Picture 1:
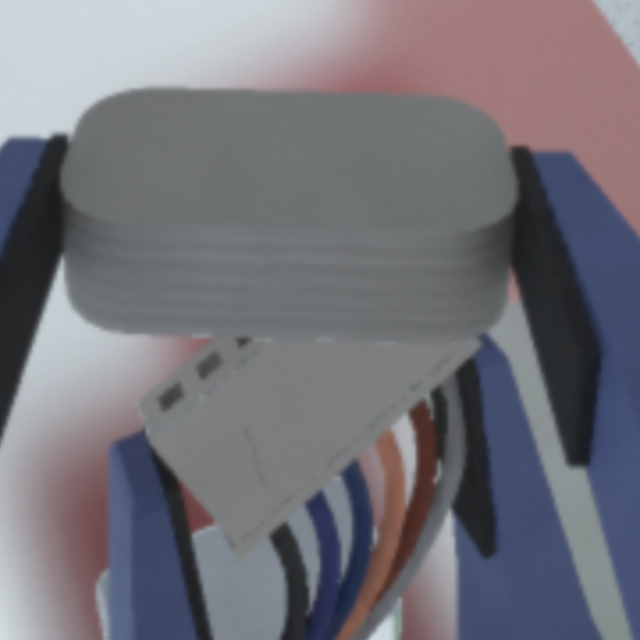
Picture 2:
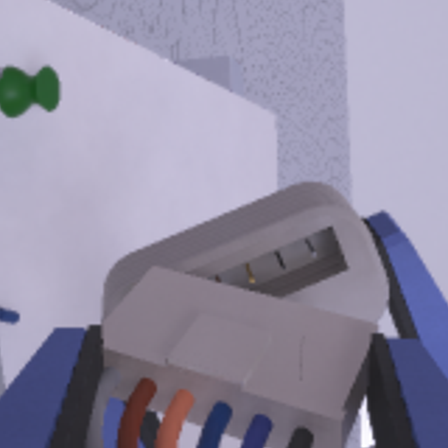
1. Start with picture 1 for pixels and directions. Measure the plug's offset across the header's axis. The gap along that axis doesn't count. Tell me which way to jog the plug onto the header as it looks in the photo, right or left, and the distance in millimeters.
Right, 2.6 millimeters
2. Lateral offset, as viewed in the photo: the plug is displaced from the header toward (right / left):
Left
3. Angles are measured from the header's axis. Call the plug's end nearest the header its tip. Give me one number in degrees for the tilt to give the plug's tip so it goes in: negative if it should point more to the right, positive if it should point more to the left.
-33°
